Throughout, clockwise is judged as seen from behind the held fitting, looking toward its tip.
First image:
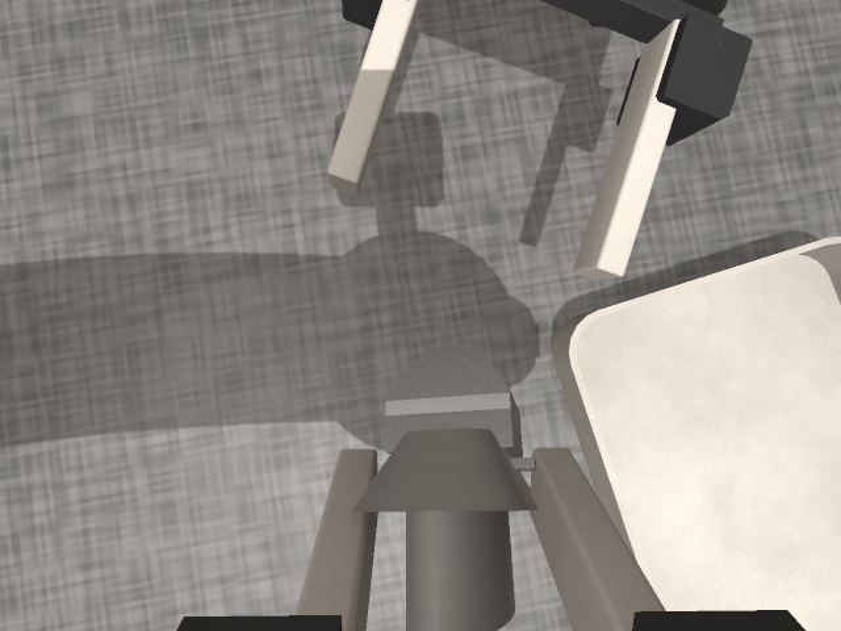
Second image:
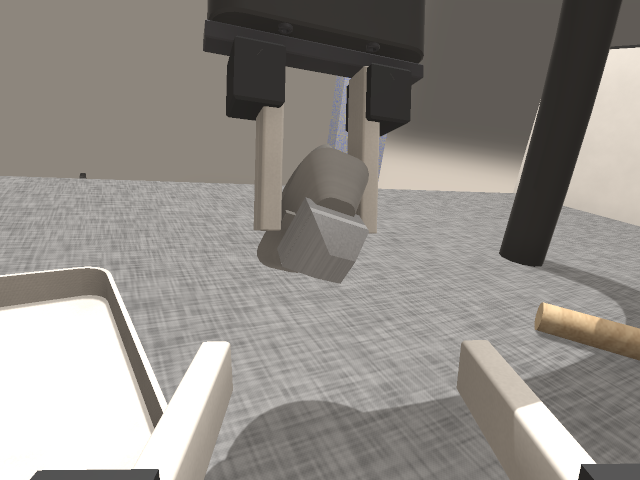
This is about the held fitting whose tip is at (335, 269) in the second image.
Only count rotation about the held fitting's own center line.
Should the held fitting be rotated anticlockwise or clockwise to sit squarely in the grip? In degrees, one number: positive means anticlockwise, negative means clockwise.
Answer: -16
